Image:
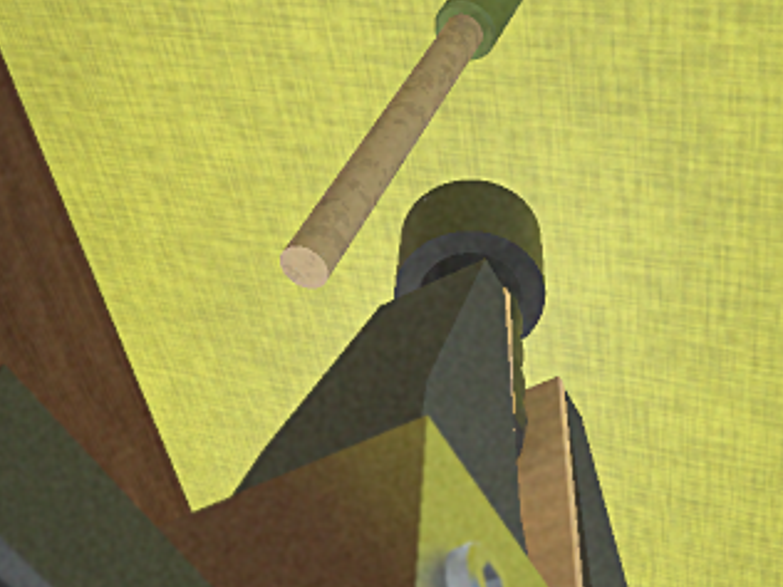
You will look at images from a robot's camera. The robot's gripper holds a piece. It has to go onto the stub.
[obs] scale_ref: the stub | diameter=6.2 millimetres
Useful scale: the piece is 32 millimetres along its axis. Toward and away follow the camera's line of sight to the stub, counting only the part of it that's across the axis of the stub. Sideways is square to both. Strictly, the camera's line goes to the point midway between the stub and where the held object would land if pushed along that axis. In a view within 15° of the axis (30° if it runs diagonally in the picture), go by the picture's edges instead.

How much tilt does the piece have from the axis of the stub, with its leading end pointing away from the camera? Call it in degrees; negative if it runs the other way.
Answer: +14
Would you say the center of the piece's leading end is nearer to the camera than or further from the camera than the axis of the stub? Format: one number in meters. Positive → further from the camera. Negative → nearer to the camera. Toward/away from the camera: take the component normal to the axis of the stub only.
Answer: -0.020
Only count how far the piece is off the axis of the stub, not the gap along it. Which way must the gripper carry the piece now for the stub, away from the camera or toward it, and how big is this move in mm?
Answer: Away from the camera, 20 mm.
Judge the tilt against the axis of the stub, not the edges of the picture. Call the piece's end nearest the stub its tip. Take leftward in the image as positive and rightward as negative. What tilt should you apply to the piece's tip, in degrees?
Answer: -12°
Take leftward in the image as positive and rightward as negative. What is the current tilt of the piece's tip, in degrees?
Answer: 12°
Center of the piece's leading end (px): [470, 240]
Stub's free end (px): [303, 267]
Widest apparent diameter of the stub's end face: 53 px
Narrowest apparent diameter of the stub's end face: 36 px
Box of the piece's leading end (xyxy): [400, 178, 541, 299]
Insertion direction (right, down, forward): [0.29, -0.62, 0.73]
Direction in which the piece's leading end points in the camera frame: [0.00, -0.55, 0.83]
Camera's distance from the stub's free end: 13.9 cm
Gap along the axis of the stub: 0.004 m
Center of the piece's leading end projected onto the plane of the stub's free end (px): [480, 221]
